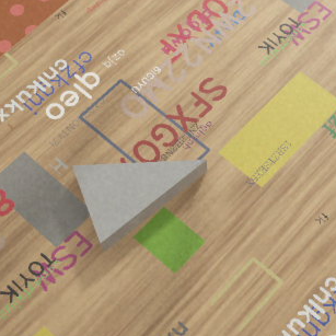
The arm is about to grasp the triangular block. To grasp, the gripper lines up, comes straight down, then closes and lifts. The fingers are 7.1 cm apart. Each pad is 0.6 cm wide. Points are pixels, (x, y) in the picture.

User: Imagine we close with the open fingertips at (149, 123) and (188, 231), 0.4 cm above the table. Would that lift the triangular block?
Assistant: Yes.
